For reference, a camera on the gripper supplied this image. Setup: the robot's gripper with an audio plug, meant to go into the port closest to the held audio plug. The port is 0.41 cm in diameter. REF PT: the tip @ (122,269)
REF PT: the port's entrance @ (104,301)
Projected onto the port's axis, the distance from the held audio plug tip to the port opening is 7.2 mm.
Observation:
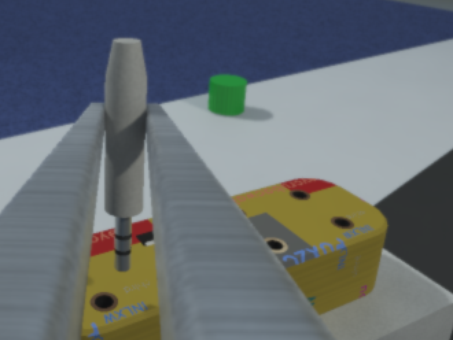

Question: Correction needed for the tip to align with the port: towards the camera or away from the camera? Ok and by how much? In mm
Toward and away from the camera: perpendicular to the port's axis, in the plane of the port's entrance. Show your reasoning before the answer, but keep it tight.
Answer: Tip at (122,269), port at (104,301)
Gap along the axis ≈ 7.2 mm
Pushed straight in, it lands at (121,296)
Its miss has a component of 5.1 px away from the camera
Scale that way ≈ 3.28 px/mm
Offset = 5.1 / 3.28 = 1.6 mm
Answer: 1.6 mm towards

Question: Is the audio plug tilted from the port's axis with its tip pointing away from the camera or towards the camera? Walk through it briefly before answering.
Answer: If it were straight, the audio plug would be seen about 52° from end-on
It's seen about 57° from end-on
Its tail end leans 57 - 52 = 5° away from the camera, so its tip points towards the camera
Answer: Towards
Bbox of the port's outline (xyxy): [94, 295, 113, 308]
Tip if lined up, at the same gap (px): (104,273)
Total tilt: 5 deg
